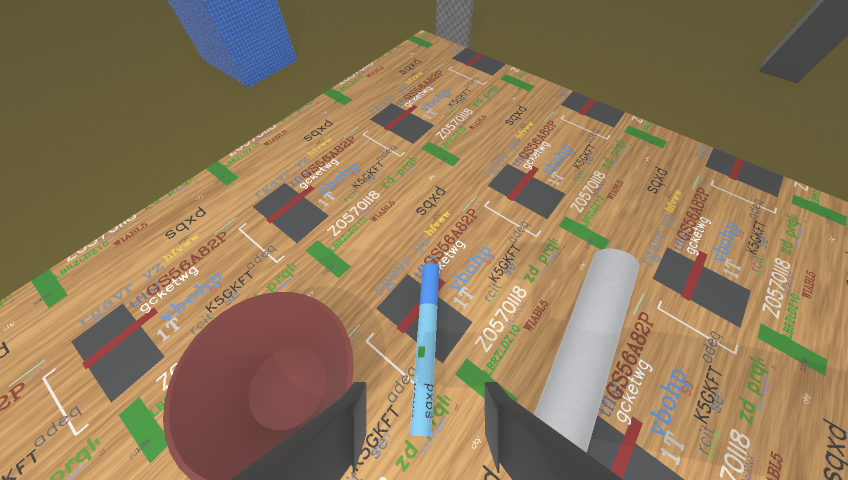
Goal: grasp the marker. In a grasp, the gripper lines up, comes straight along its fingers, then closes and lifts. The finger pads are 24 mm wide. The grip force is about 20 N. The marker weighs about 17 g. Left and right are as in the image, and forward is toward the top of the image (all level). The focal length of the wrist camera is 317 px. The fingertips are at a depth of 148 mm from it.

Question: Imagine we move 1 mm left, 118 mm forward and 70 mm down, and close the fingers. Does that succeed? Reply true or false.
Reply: false

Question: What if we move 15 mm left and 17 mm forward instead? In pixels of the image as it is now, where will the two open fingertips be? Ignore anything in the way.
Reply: [339, 369] and [450, 368]

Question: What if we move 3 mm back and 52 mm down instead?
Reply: [380, 419] and [471, 419]

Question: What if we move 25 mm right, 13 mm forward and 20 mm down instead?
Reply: [421, 384] and [522, 383]

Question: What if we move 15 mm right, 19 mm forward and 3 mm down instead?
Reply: [400, 365] and [509, 364]

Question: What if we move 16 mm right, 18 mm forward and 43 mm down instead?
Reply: [407, 379] and [497, 379]

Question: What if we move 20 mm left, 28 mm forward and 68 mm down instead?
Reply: [357, 368] and [436, 368]

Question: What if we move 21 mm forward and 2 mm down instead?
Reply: [371, 360] and [479, 360]
